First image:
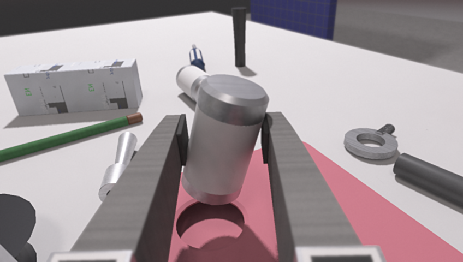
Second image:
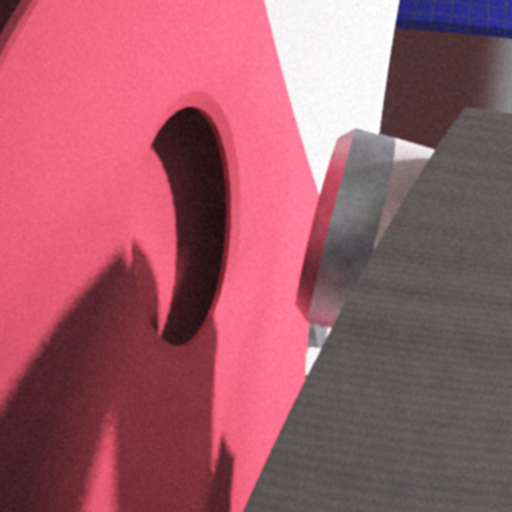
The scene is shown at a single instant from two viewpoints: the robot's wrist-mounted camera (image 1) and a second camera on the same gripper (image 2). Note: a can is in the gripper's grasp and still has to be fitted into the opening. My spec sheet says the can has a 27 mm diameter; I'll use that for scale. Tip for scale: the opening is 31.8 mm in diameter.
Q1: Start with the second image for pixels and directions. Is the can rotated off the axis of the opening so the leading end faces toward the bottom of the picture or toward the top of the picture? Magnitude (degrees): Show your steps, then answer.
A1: Leading end at x=314, y=220
10 mm back along its center line: x=384, y=238
If it were straight, that would be at x=387, y=224
The difference has a component of 14.3 px toward the bottom of the picture
At about 7.39 px/mm, that's 14.3 / 7.39 = 1.9 mm
Its rear end leans asin(1.9 / 10) = 11° that way, so its leading end points toward the top of the picture
Answer: up, 11 degrees
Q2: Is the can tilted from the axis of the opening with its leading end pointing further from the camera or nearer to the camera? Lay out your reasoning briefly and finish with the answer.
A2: If it were straight, the can would be seen about 78° from end-on
It's seen about 89° from end-on
Its rear end leans 89 - 78 = 11° further from the camera, so its leading end points nearer to the camera
Answer: nearer
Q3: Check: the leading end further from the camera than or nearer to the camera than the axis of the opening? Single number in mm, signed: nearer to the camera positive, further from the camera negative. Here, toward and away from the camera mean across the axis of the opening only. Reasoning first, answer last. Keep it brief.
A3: The second image: leading end at x=314, y=220, opening at x=196, y=227
The first image: leading end at x=210, y=187, opening at x=210, y=219
Let g be the gap along the axis, d the offset away from the second image's camera, and s the offset downward in the second image
s ≈ -1.8 mm
In the second image it looks 16.0 mm out along the axis: 0.91 g + 0.42 d + 0.01 s = 16.0
In the first image it looks 1.4 mm across the axis (right is positive): 0.75 d + 0.66 s = 1.4
Solving: g = 16.0 mm, d = 3.5 mm
Answer: -3.5
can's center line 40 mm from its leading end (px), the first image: x=230, y=108
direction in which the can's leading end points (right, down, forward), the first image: [-0.23, 0.87, 0.45]
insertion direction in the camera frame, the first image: [0.04, 0.89, 0.46]
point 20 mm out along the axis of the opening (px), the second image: x=338, y=235
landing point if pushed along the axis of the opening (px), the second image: x=207, y=214
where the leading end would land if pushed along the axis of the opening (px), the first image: x=212, y=213
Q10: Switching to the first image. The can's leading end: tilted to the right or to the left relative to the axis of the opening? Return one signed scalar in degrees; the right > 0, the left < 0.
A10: -15
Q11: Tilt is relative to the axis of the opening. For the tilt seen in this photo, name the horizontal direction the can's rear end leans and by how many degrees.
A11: Right, 15°
